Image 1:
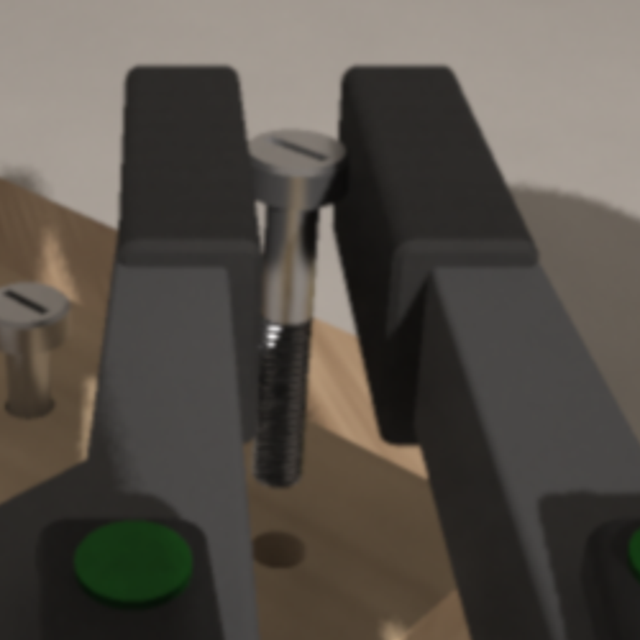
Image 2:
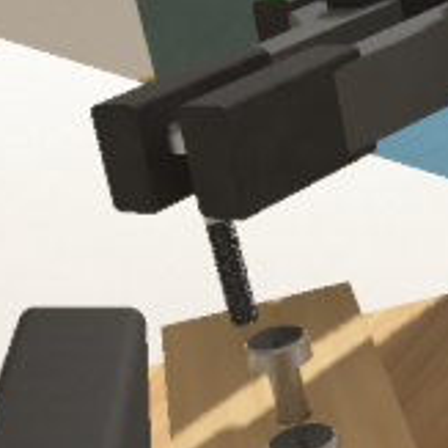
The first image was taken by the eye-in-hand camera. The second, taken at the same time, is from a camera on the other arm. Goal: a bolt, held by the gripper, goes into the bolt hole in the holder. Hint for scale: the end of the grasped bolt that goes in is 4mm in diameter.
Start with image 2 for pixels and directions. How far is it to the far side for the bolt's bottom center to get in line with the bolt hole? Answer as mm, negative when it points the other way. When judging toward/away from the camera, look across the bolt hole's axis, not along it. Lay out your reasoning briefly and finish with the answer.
Image 2: bottom at [244, 321], bolt hole at [272, 331]
Image 1: bottom at [276, 475], bolt hole at [278, 549]
Let g be the gap along the axis, d the offset away from image 2's camera, and s the offset to the right in image 2
s ≈ -3.3 mm
In image 2 it looks 2.2 mm out along the axis: 0.93 g + 0.37 d = 2.2
In image 1 it looks -0.4 mm across the axis (right is positive): 0.79 d - 0.61 s = -0.4
Solving: g = 3.6 mm, d = -3.1 mm
Final answer: 3.1
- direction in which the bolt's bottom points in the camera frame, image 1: [-0.01, 0.91, 0.42]
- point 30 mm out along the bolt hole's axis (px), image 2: [221, 117]
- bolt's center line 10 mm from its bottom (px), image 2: [226, 251]
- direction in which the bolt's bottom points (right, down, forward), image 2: [0.23, 0.88, 0.42]
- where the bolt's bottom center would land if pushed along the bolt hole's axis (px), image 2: [250, 345]
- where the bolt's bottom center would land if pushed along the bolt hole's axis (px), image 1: [275, 512]
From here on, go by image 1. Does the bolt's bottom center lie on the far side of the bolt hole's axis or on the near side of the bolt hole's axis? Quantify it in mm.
far side, 4.5 mm
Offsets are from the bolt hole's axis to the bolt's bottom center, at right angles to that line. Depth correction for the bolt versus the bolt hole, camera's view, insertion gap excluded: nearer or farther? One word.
nearer
